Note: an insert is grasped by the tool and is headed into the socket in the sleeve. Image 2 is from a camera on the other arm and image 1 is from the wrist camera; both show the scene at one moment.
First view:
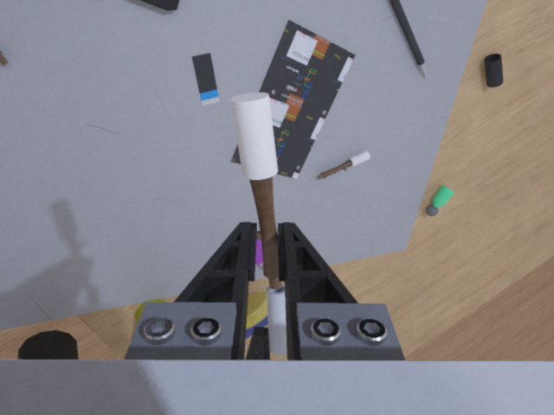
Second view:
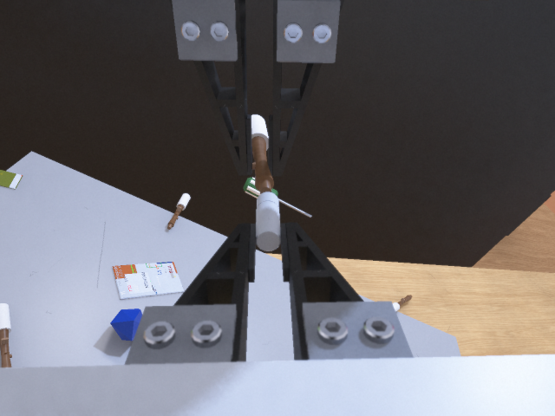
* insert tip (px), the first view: (275,285)
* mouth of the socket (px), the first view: (278,288)
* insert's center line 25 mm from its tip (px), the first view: (266,215)
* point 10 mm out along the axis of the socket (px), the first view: (277,261)
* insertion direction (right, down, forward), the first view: [0.03, 0.92, 0.39]
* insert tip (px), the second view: (265,192)
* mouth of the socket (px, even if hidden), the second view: (267,201)
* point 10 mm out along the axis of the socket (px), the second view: (267,187)
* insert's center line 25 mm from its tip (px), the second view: (260,158)
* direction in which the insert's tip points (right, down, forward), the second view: [0.11, 0.55, -0.83]
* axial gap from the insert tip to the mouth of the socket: 2.4 mm
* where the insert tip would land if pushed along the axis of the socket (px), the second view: (265,195)
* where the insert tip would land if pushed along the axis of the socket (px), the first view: (276,292)

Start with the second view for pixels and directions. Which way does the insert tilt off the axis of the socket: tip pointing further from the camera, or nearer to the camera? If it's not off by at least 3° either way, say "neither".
further

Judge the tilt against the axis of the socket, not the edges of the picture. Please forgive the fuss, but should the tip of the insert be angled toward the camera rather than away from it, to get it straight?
Yes

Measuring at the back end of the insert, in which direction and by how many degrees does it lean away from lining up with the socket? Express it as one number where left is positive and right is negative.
+4.5°

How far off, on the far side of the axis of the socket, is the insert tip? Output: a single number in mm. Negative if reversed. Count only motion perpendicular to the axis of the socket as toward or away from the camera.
-2.1

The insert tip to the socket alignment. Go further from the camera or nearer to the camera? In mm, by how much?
2.1 mm further

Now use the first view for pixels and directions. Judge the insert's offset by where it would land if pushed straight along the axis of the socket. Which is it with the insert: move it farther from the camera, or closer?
Move it farther from the camera, 2.1 mm.

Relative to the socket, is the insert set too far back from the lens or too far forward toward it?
Too far forward toward the lens, 2.1 mm.
